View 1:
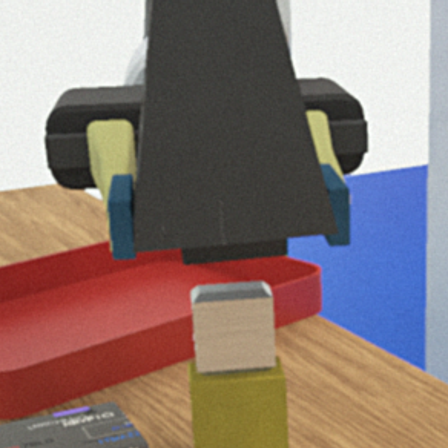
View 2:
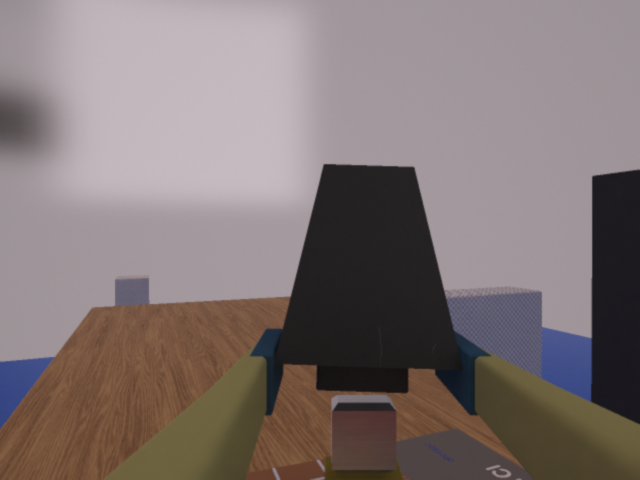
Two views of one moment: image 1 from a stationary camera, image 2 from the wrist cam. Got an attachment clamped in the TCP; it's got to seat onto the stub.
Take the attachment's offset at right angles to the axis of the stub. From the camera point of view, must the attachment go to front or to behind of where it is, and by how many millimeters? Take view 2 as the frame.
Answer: To behind, 9.0 mm
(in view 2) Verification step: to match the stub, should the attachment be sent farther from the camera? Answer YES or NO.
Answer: YES
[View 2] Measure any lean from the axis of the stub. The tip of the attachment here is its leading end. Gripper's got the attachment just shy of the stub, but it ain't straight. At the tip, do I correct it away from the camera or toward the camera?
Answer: Away
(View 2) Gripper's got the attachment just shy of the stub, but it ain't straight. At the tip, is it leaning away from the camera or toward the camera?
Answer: Toward
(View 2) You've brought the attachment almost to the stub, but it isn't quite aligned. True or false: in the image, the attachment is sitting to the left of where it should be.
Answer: True
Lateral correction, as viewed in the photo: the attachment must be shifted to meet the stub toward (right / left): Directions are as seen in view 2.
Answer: Right
